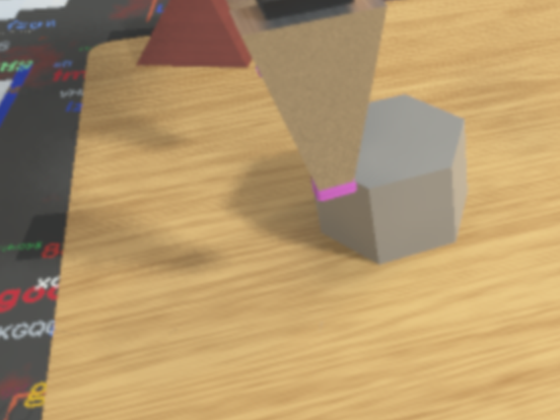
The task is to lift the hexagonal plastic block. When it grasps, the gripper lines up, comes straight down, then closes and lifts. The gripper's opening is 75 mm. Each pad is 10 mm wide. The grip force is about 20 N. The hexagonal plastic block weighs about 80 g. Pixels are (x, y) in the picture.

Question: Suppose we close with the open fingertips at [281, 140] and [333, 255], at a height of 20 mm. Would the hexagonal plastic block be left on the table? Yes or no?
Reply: Yes
